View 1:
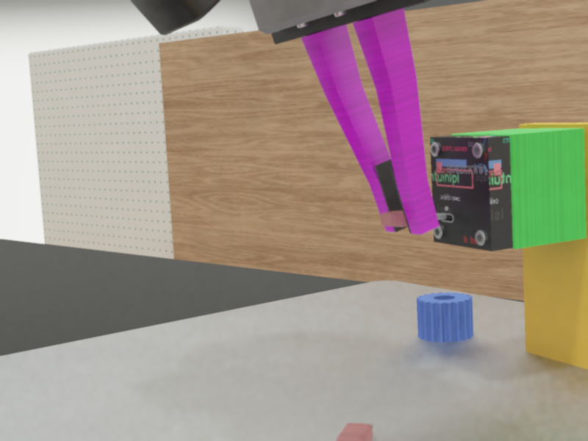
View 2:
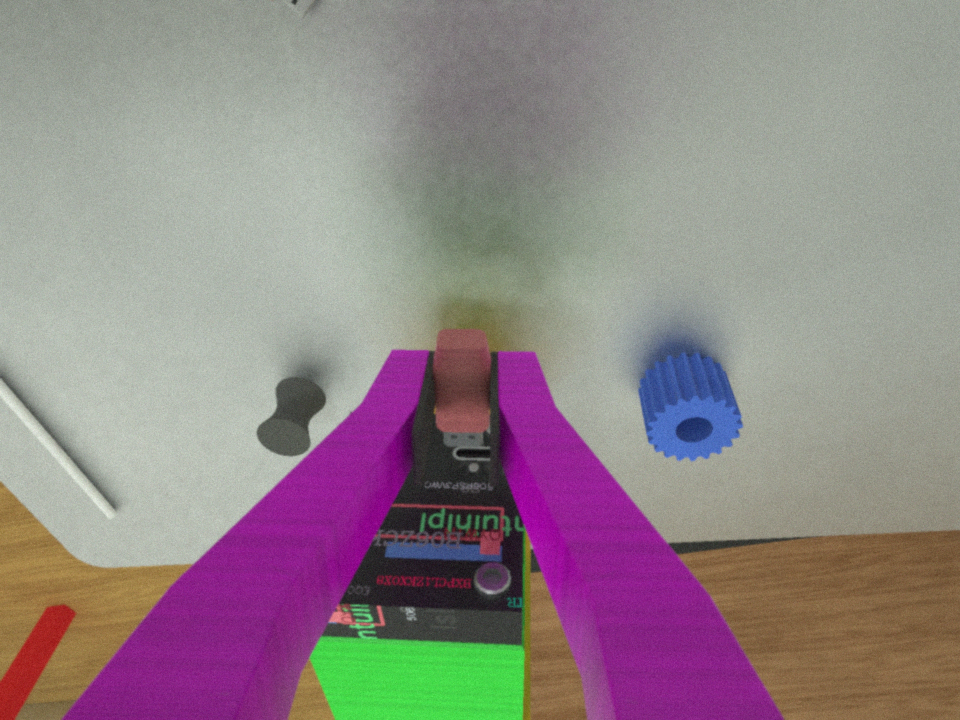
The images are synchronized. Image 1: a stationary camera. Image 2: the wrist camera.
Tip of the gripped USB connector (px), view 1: (441, 216)
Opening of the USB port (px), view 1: (447, 217)
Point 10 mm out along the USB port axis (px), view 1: (429, 220)
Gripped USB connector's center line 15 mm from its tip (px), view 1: (413, 217)
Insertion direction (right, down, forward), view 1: [0.88, -0.11, 0.47]
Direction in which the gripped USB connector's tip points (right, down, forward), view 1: [0.90, -0.05, 0.44]
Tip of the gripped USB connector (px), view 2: (463, 442)
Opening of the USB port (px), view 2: (475, 453)
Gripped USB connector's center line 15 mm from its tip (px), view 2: (462, 393)
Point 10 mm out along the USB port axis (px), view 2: (473, 421)
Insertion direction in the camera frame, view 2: [0.03, 0.77, 0.64]
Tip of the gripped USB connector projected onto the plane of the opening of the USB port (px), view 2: (464, 457)
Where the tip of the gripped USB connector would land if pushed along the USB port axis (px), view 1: (450, 215)
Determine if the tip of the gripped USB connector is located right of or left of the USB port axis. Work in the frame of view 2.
Left
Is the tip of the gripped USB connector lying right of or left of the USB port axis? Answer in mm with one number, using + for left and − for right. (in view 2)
2
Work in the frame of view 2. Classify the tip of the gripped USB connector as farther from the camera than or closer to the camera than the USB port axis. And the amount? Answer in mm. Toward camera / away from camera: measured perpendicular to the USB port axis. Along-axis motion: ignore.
1 mm closer
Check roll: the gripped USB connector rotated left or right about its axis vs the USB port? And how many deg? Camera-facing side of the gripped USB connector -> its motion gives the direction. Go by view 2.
3° right
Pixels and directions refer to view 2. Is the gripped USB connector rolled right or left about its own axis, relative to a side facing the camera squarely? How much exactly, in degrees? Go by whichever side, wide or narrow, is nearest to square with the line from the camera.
3° left
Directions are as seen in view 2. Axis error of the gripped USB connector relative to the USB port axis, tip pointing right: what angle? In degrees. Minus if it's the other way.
-2
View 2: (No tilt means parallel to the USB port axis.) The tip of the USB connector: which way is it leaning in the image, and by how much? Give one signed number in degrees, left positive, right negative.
2°
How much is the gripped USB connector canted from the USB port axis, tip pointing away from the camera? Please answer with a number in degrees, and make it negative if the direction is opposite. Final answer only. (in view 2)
3
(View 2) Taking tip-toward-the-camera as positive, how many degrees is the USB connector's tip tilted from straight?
-3 degrees
